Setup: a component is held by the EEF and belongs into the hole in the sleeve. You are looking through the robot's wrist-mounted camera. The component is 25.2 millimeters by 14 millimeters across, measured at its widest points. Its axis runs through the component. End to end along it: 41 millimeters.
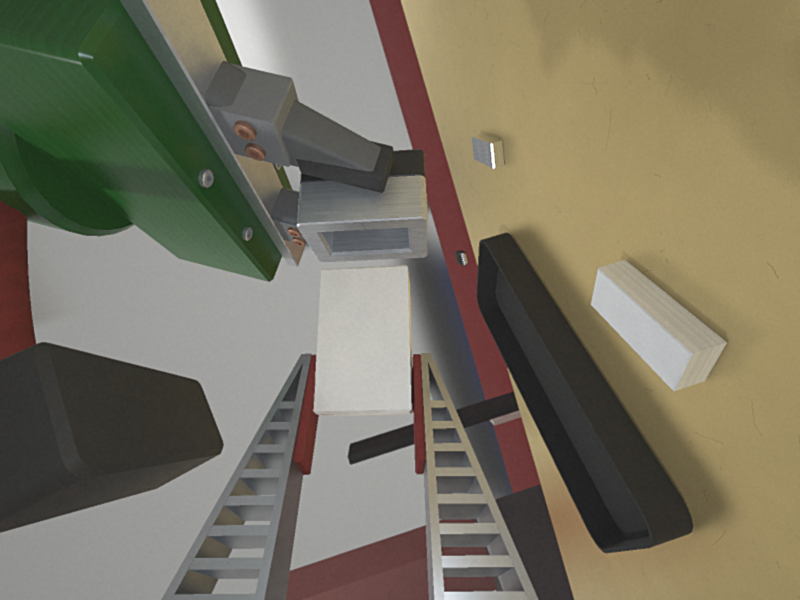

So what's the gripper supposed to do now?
It's lined up and straight, so push it straight in.

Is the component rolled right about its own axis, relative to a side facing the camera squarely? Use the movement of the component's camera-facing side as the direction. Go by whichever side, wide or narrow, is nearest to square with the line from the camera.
No

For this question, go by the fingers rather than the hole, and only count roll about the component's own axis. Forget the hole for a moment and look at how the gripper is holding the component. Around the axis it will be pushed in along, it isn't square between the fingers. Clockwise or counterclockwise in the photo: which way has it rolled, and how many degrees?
counterclockwise, 4.3 degrees

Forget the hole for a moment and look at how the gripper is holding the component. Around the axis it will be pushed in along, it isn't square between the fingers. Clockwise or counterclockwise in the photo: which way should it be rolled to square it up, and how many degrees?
clockwise, 4.3 degrees
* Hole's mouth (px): (367, 242)
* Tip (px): (367, 275)
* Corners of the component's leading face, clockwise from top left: (324, 268), (405, 265), (407, 280), (334, 284)
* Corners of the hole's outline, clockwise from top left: (320, 233), (407, 229), (409, 251), (332, 254)
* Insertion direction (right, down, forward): [-0.02, -0.94, 0.33]
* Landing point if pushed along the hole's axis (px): (368, 242)
